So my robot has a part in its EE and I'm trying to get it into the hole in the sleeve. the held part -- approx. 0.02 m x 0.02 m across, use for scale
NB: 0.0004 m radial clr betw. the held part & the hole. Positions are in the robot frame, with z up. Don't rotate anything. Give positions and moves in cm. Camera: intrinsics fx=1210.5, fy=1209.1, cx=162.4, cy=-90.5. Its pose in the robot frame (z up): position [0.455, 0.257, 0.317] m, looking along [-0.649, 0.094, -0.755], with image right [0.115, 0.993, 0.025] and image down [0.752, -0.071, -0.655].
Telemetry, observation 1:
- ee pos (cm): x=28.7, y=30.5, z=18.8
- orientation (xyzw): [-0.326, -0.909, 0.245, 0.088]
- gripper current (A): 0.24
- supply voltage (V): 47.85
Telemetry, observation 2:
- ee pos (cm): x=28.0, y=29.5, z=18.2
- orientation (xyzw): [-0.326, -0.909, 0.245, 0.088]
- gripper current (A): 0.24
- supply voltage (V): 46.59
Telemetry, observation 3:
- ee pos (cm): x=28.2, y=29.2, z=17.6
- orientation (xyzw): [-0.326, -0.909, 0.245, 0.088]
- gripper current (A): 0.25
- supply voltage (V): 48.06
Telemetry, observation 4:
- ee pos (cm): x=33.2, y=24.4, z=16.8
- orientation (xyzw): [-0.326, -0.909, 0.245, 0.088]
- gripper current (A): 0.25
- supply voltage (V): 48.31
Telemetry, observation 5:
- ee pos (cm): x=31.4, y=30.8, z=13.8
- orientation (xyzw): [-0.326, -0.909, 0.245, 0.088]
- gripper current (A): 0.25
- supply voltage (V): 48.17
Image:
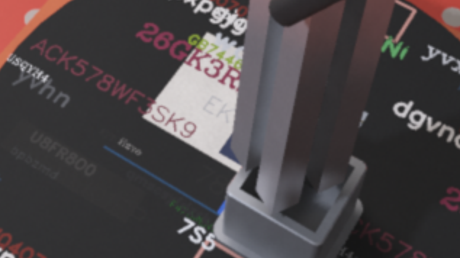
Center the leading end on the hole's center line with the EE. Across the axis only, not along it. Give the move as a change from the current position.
x=0.2, y=0.3, z=0.0
